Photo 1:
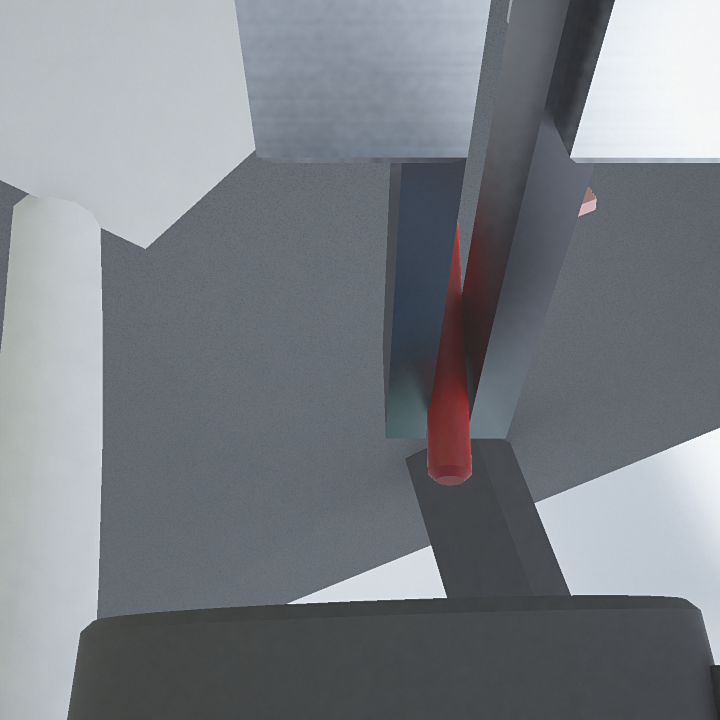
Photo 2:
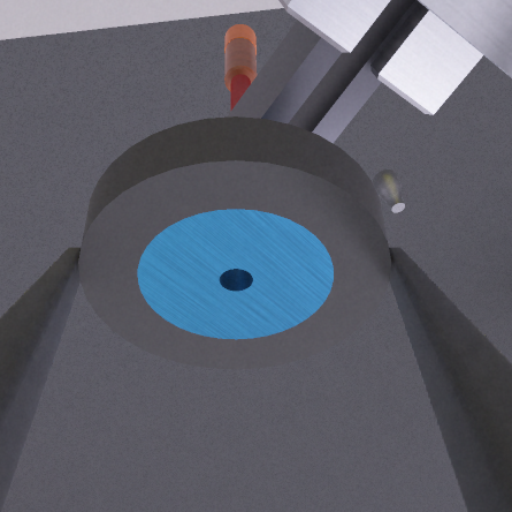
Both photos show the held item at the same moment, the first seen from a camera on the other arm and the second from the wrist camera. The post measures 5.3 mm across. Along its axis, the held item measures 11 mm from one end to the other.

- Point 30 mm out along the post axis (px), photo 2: (243, 331)

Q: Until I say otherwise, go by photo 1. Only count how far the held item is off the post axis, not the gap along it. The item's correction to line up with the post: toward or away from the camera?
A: Away

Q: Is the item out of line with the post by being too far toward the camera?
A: Yes

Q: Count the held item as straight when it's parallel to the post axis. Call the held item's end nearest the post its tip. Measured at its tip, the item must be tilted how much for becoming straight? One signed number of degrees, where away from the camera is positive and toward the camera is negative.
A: +6°
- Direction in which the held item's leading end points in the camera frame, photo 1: [-0.03, -0.90, 0.42]
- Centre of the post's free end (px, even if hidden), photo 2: (242, 226)

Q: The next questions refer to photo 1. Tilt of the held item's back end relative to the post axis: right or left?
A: Right

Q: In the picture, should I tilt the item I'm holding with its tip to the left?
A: No
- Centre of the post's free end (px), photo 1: (450, 480)
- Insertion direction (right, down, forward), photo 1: [0.04, -0.86, 0.51]
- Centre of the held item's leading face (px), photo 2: (236, 232)
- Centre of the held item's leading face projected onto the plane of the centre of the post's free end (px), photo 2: (236, 181)
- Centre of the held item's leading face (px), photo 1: (386, 614)
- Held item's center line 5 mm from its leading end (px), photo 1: (389, 674)
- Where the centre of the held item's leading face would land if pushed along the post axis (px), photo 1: (389, 452)
